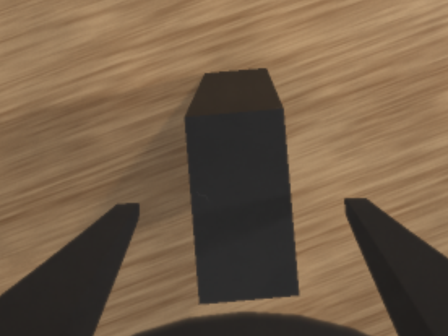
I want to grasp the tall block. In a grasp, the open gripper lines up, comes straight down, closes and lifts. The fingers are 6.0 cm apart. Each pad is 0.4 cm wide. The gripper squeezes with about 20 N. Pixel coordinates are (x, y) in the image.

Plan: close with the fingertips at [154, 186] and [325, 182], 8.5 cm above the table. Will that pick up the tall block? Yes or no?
Yes
